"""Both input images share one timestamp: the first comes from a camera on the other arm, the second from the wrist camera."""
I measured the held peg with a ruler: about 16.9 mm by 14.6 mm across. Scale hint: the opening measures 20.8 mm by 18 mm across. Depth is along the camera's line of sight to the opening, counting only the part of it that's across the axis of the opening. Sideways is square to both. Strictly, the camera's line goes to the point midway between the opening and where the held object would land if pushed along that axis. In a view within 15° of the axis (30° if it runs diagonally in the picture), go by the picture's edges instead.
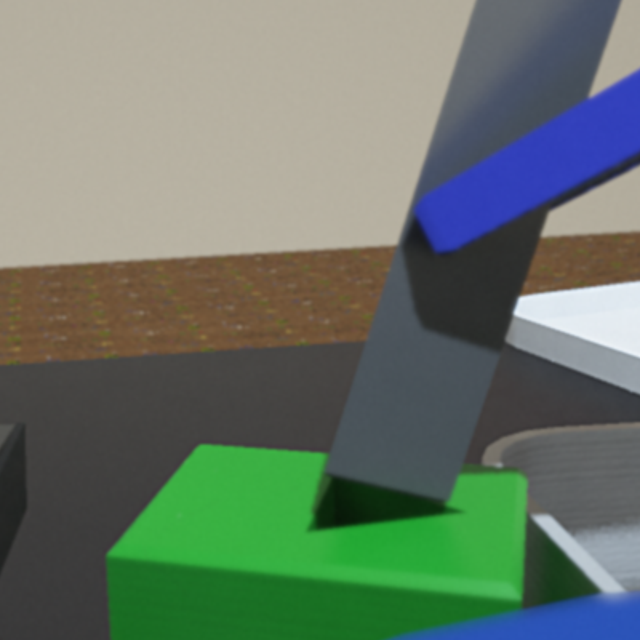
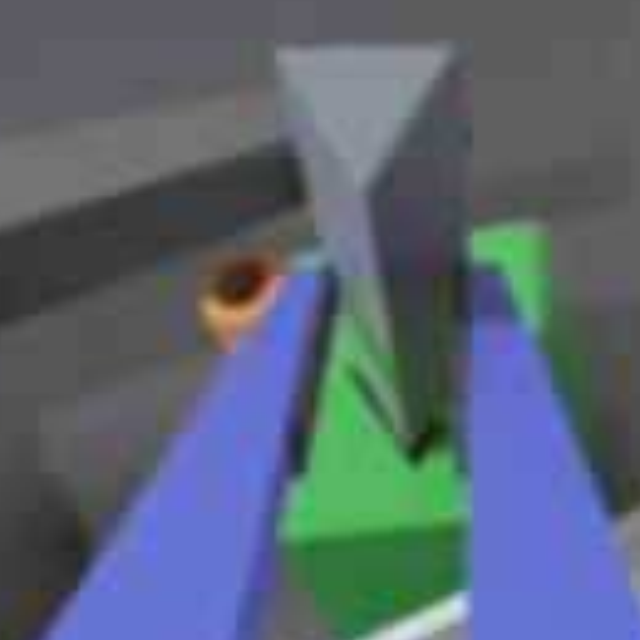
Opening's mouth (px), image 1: (368, 503)
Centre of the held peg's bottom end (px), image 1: (371, 478)
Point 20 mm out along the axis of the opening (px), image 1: (371, 349)
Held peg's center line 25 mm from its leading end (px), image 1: (435, 284)
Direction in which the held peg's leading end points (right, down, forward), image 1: [-0.27, 0.95, 0.18]
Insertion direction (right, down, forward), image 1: [0.04, 0.96, 0.29]
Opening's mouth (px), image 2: (416, 395)
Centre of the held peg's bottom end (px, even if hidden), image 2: (410, 384)
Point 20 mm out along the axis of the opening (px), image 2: (377, 310)
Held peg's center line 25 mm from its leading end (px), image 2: (400, 317)
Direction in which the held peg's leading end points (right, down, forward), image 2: [0.04, 0.41, 0.91]
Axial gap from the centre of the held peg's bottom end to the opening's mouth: 3.4 mm
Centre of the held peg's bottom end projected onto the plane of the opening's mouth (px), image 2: (416, 397)
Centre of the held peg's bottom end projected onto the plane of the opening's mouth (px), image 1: (371, 504)
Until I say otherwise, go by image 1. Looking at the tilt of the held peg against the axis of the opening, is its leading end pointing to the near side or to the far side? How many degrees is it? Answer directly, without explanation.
10° to the near side
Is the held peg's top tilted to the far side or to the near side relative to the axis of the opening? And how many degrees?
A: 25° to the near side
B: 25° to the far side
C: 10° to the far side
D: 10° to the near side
C
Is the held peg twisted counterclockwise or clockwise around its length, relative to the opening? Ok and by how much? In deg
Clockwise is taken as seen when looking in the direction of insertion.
2° clockwise
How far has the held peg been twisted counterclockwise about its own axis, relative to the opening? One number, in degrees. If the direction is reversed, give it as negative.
-2
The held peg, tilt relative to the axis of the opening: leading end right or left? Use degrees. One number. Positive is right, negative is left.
-17
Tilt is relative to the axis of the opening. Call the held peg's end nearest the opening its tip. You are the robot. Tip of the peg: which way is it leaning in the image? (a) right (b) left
b
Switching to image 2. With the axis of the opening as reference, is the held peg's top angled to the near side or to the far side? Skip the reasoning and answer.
Near side
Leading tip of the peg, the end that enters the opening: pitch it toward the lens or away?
Toward the lens
